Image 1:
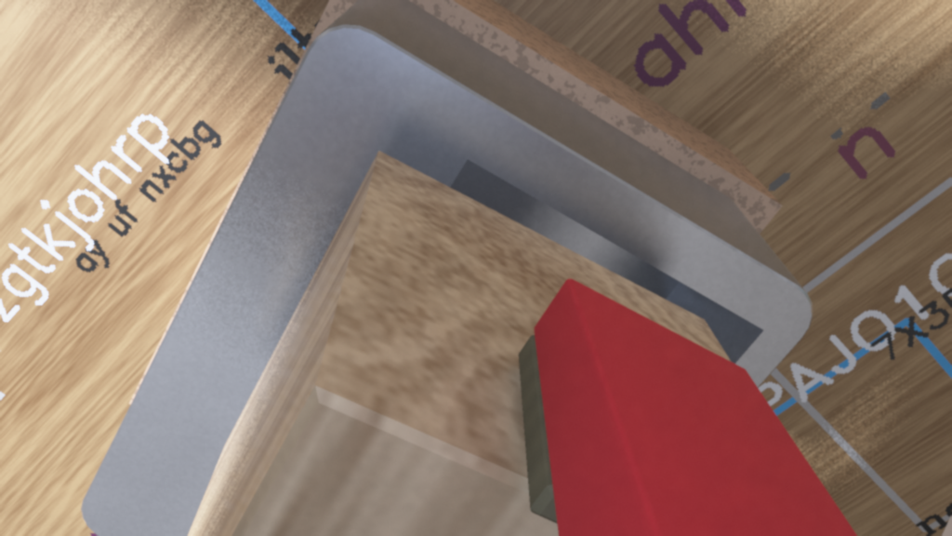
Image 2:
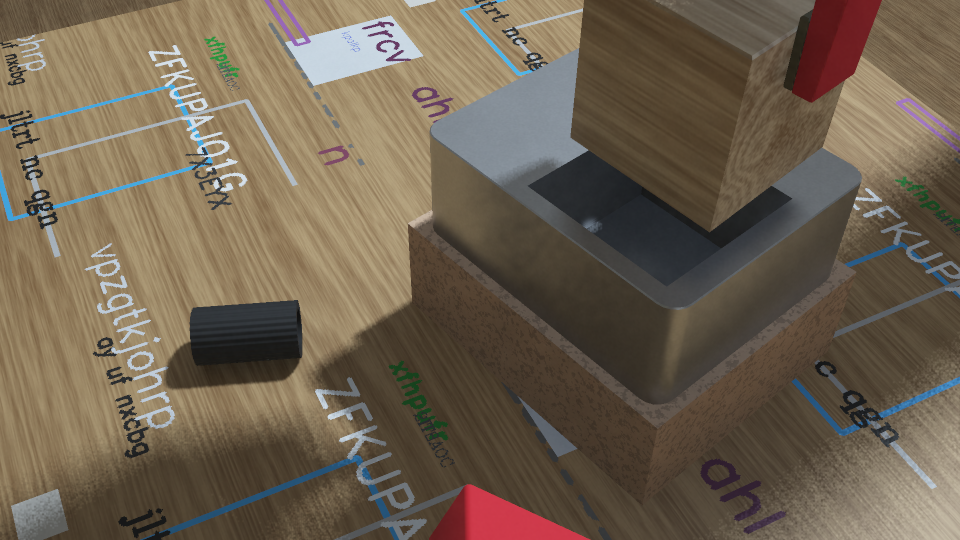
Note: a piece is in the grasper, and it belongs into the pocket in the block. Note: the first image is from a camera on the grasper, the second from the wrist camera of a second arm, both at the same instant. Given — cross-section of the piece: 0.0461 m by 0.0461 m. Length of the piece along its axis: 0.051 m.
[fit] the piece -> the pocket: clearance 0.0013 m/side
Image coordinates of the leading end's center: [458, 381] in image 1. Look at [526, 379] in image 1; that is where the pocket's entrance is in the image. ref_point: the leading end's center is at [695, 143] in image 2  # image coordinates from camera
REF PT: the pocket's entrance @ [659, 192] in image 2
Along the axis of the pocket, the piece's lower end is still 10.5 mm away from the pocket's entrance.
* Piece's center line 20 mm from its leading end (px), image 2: [709, 82]
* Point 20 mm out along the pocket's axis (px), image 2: [669, 131]
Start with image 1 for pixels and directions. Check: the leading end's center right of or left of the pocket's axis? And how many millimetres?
9.3 mm left
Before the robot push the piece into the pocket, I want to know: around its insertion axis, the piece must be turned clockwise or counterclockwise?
Clockwise
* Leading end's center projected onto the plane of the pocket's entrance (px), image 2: [690, 174]
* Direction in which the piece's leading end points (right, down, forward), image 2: [-0.01, 0.67, 0.74]
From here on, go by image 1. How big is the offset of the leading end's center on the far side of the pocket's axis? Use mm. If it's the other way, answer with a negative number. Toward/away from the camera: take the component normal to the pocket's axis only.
-6.7
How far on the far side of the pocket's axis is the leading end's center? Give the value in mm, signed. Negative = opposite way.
-6.7
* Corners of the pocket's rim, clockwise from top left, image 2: [527, 185], [653, 112], [792, 198], [666, 286]
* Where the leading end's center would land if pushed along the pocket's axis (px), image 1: [460, 341]
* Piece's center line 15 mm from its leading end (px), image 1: [460, 451]
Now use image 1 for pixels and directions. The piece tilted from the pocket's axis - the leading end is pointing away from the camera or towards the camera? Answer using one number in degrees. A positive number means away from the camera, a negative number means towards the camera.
1
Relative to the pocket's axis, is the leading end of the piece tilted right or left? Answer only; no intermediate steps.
Left
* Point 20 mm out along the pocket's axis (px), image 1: [533, 468]
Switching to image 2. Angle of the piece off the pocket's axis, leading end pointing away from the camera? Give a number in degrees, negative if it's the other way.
3
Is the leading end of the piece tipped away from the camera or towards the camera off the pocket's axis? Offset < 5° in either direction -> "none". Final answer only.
none
